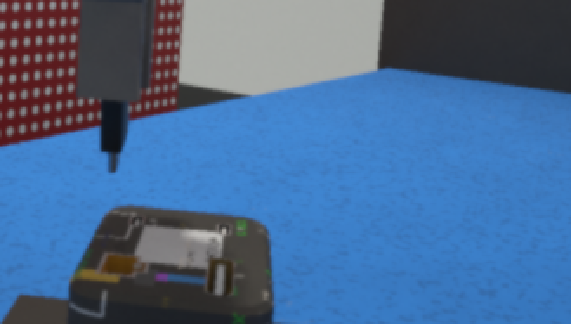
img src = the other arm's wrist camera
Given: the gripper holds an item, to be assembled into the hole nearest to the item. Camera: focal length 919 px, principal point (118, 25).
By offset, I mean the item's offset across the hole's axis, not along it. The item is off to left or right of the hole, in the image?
Left
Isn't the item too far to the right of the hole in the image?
No
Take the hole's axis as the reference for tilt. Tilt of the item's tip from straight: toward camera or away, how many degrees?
Away, 14°
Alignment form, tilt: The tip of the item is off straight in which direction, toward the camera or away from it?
The tip is off straight by 14° away from the camera.
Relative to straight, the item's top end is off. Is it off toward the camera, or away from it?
toward
